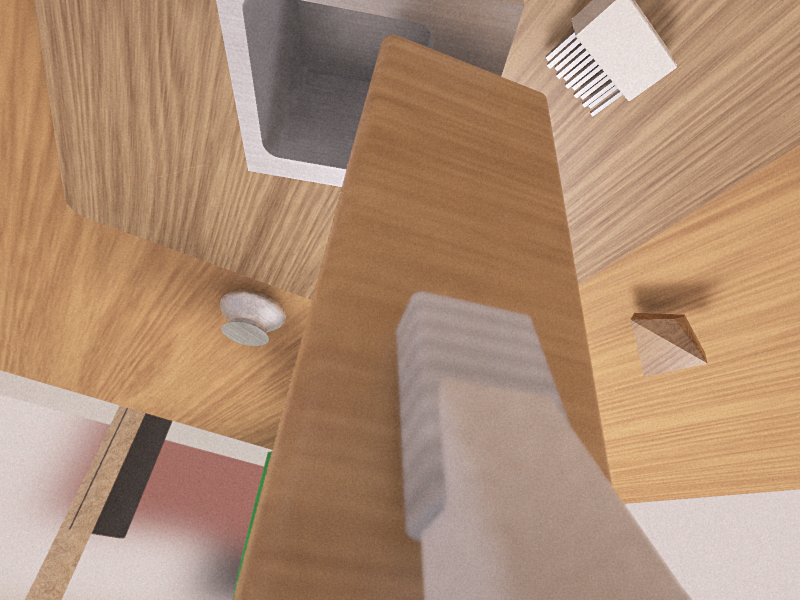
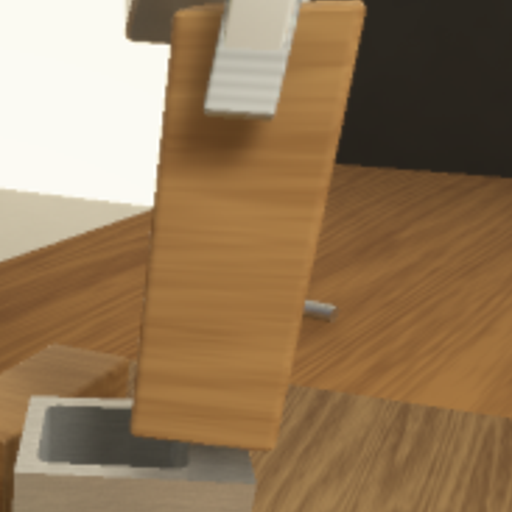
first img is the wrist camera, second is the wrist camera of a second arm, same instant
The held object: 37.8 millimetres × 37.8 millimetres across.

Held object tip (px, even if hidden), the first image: (437, 137)
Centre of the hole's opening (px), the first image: (337, 100)
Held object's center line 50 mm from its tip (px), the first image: (423, 307)
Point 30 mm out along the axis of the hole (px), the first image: (311, 180)
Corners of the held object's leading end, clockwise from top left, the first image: (388, 34), (546, 96), (472, 210), (349, 170)
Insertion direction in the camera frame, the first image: [0.10, -0.81, 0.57]
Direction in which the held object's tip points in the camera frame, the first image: [0.10, -0.81, 0.57]
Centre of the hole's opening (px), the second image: (112, 434)
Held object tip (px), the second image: (207, 418)
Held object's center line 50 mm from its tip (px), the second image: (236, 232)
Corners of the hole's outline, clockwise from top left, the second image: (46, 404), (182, 409), (189, 469), (35, 462)
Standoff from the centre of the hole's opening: 6.6 mm
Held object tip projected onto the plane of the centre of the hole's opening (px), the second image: (203, 439)
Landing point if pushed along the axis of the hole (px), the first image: (439, 121)
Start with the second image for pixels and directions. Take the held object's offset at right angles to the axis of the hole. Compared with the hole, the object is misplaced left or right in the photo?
Right
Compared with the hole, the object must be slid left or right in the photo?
Left
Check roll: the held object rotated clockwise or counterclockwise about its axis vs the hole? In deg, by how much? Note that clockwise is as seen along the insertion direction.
Clockwise, 10 deg
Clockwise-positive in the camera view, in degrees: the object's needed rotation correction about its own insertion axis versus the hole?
-10°
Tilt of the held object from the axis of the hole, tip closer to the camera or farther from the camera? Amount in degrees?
0 deg
